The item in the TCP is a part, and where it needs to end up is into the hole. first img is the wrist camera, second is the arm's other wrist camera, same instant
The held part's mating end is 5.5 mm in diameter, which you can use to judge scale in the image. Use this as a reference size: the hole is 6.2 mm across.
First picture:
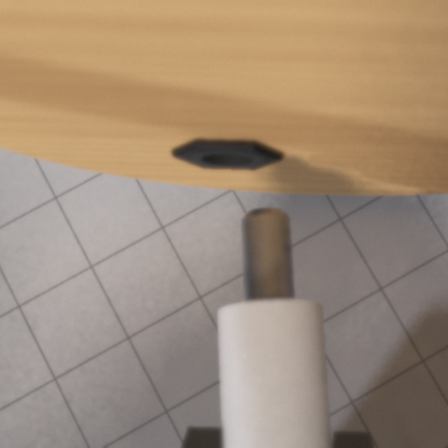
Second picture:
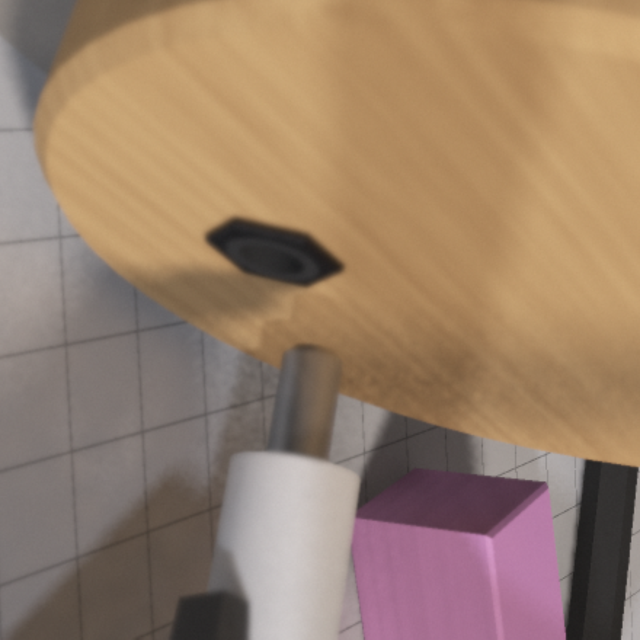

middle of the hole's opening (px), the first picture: [227, 159]
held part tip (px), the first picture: [265, 212]
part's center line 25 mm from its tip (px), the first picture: [276, 441]
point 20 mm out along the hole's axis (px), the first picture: [220, 331]
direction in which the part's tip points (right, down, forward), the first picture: [-0.05, -0.94, 0.33]
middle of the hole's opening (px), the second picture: [272, 259]
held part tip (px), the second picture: [314, 350]
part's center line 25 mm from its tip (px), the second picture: [269, 631]
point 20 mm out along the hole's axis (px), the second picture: [211, 466]
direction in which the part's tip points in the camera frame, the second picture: [0.16, -0.92, 0.35]
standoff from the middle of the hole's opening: 6.9 mm
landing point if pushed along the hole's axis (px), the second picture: [333, 282]
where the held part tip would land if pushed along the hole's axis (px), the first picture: [267, 153]

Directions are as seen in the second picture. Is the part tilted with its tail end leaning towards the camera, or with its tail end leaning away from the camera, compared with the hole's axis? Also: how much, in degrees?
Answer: away, 1 degree

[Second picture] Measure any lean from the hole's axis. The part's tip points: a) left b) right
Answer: a

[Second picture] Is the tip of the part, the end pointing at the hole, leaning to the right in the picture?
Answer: No

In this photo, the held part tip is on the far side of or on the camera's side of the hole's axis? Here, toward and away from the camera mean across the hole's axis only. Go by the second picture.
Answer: far side

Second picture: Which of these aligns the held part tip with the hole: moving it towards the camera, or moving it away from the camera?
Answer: towards

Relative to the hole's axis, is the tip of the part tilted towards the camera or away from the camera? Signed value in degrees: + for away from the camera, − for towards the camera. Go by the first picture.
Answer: 4

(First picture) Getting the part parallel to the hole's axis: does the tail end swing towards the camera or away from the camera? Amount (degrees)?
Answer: away, 4 degrees

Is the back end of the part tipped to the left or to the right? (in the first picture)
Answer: right

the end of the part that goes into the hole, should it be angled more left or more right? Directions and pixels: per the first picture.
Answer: right
